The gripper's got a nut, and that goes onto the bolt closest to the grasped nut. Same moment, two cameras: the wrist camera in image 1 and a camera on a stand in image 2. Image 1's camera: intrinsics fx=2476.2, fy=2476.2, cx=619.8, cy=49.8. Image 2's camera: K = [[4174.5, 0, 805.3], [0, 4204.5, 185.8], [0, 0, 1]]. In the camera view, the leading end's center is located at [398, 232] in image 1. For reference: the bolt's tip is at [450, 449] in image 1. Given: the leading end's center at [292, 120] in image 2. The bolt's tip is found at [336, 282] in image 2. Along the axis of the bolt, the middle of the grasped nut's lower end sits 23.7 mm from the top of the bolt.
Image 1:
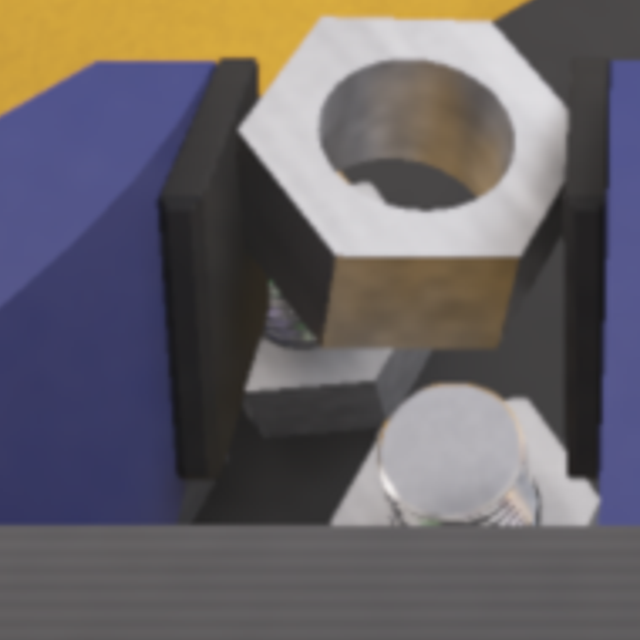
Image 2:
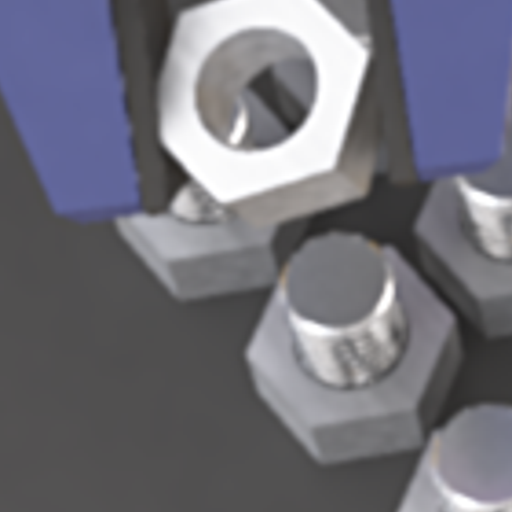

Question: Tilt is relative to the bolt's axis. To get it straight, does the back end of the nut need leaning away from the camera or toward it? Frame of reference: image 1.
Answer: Toward the camera
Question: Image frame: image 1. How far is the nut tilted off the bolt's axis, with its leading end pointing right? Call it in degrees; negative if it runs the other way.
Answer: -14.7
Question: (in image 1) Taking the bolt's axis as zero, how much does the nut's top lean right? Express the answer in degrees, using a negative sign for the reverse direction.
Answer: 14.7
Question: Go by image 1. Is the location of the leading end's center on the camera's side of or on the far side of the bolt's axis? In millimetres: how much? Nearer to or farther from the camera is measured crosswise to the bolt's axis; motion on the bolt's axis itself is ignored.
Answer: 0.0 mm
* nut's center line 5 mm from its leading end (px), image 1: [412, 160]
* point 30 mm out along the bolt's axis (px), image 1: [380, 161]
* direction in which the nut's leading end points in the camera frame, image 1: [-0.18, 0.66, 0.73]
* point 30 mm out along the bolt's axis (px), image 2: [280, 71]
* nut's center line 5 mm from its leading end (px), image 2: [266, 97]
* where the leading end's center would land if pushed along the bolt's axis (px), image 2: [336, 283]
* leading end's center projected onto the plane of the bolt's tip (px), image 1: [451, 448]
